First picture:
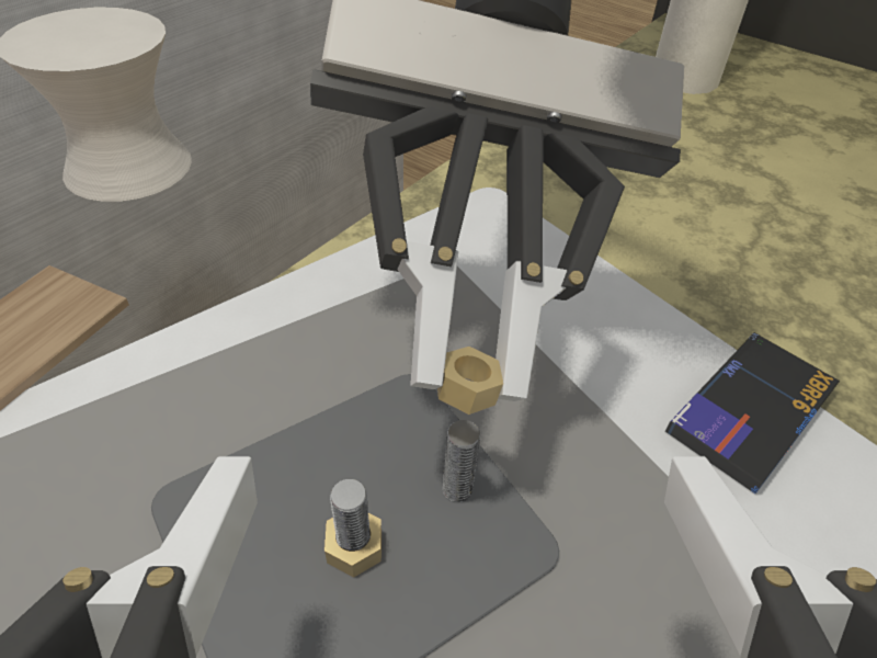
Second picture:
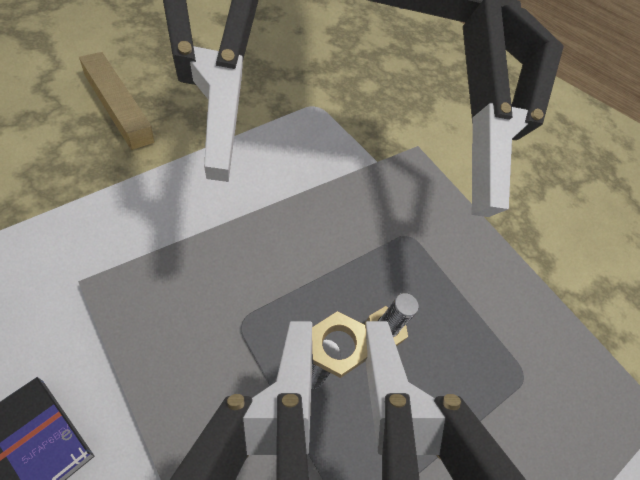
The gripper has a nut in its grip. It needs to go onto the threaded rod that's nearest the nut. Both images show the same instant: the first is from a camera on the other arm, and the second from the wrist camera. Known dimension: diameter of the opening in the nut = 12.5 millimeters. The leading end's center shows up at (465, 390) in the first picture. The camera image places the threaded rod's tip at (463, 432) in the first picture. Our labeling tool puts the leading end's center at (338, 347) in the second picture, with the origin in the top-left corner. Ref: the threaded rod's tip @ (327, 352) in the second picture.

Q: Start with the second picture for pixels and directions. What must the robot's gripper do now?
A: Swing the nut's upper end 10° to the right and 8° toward the top of the picture, pivoting on its leading end. Shift the nut 1 mm to the left and 4 mm toward the top of the picture. Then slide it straight on.

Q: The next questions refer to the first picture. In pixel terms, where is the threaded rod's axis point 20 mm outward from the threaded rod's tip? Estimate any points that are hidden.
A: (467, 397)

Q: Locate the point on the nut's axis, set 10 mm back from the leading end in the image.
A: (472, 368)

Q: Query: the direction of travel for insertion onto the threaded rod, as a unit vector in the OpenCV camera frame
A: [-0.04, 0.70, 0.72]

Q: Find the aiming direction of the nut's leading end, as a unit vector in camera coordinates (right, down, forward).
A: [-0.22, 0.77, 0.60]

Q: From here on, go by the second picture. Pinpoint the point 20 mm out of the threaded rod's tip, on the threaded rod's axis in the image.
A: (337, 336)

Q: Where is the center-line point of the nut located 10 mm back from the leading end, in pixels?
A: (339, 342)

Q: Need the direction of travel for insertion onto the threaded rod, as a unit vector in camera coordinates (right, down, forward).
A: [-0.18, 0.54, 0.82]

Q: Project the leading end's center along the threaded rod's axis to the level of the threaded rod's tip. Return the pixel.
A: (329, 361)

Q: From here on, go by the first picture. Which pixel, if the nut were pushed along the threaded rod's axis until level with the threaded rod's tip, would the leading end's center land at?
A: (461, 423)

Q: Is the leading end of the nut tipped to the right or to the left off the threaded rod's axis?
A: left
